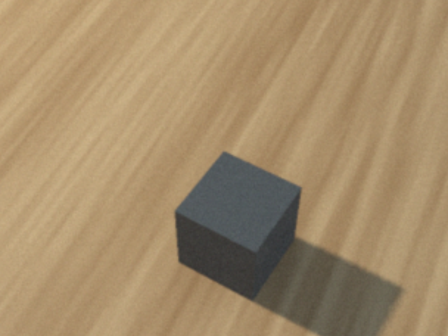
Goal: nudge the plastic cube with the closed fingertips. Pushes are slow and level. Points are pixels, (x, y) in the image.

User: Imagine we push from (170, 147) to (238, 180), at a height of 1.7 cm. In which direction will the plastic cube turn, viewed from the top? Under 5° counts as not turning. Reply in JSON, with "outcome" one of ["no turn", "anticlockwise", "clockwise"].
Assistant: {"outcome": "clockwise"}
